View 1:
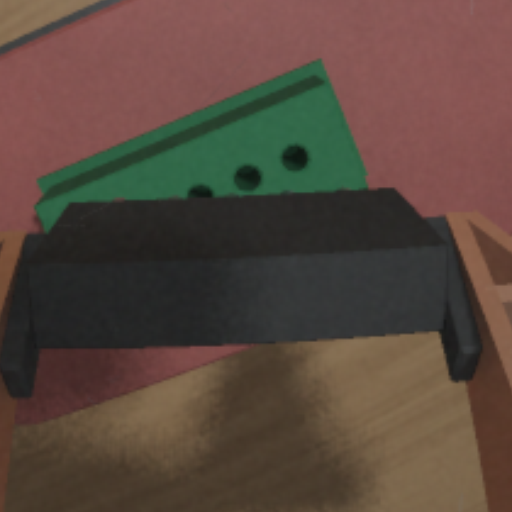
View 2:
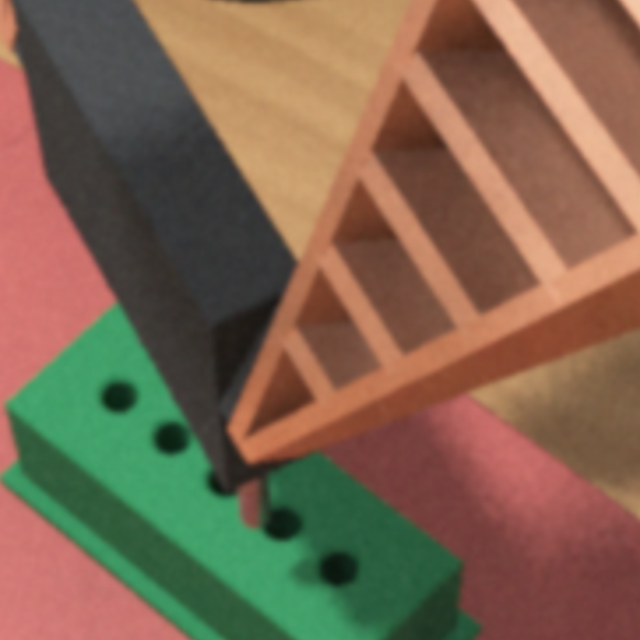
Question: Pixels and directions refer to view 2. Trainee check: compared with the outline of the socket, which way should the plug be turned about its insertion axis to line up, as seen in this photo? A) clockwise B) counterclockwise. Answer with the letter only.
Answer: B
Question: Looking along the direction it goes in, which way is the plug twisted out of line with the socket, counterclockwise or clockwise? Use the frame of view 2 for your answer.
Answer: It's twisted 21° clockwise out of line.
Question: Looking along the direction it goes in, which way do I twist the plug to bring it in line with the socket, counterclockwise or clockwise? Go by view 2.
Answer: Twist it 21° counterclockwise.
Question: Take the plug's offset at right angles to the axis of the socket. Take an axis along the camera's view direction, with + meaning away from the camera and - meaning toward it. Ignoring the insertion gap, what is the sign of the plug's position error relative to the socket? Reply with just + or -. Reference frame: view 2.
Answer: +
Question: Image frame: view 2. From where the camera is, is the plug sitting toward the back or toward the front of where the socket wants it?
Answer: back
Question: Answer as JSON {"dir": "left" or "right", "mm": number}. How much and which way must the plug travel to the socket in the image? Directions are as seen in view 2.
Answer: {"dir": "right", "mm": 3.3}
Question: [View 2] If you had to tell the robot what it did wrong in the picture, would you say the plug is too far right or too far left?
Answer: I'd say it's too far left.
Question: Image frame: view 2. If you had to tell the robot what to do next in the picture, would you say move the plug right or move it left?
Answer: I'd say move it right.
